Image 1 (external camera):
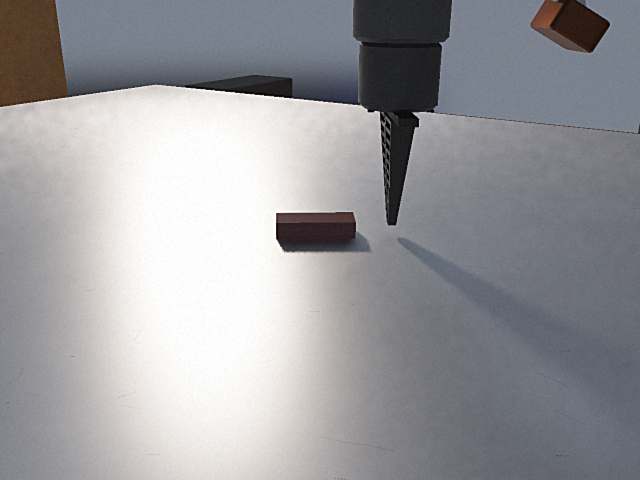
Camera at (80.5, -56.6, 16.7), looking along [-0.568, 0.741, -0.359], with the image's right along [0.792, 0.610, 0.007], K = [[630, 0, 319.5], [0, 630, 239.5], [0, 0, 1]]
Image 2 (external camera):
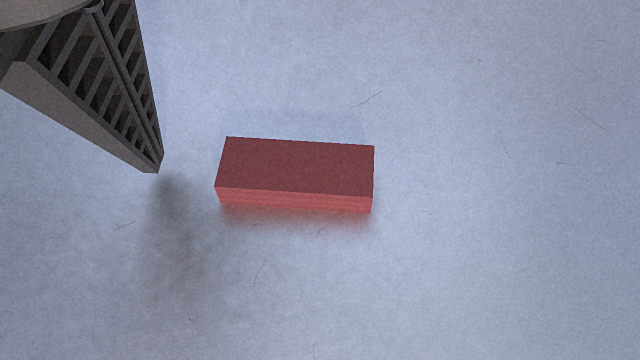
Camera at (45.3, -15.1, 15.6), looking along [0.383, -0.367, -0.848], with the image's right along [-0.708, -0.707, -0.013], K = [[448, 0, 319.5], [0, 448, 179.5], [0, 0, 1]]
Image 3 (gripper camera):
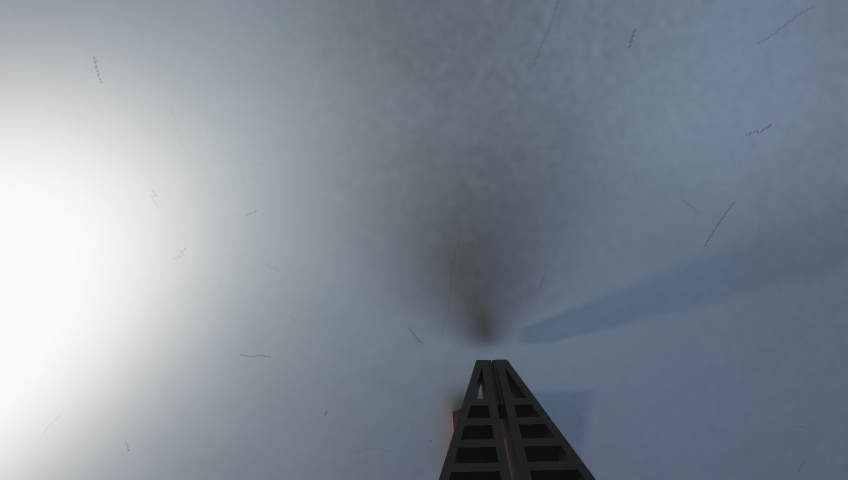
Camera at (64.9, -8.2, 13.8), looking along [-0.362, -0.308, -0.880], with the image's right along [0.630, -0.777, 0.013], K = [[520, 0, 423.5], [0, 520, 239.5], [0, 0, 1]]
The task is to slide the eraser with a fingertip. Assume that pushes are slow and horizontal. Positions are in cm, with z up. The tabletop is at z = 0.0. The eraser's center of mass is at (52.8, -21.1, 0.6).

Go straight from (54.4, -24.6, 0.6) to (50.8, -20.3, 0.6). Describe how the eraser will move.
It slides, and turns clockwise by about 55° (seen from above).

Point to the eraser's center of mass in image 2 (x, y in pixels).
(297, 174)
